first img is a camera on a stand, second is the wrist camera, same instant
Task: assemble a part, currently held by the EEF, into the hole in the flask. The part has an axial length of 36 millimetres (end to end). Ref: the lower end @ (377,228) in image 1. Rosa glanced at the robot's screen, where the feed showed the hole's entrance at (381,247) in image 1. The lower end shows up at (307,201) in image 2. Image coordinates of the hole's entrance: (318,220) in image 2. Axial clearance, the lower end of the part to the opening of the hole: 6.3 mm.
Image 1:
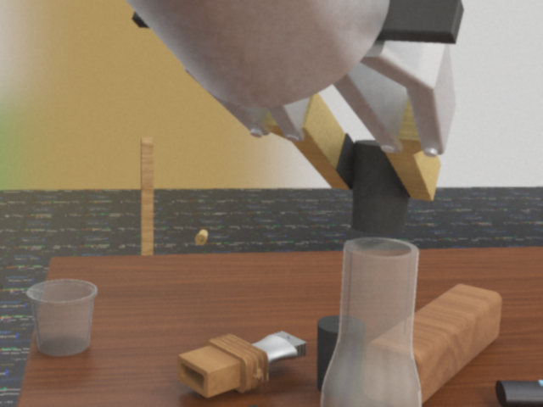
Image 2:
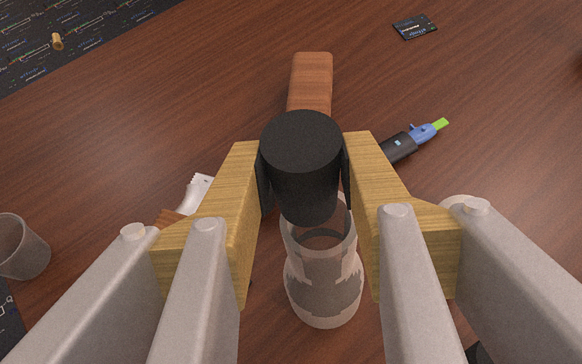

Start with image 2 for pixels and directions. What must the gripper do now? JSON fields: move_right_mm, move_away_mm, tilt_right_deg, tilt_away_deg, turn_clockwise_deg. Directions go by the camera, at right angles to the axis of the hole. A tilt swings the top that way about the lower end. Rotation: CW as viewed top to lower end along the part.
{"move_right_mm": 3.5, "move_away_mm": -5.1, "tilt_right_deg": 0, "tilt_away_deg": -4, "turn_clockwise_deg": 0}
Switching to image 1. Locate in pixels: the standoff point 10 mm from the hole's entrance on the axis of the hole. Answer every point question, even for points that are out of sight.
(382,224)
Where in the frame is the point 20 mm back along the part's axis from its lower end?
(382,181)
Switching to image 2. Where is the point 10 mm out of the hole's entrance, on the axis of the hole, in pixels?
(318,208)
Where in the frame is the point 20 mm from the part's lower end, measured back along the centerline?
(304,170)
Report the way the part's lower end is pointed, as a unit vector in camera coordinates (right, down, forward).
[0.10, 0.57, 0.82]
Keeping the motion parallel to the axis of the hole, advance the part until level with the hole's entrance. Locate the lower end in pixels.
(308,209)
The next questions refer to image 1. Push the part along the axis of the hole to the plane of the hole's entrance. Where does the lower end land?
(377,243)
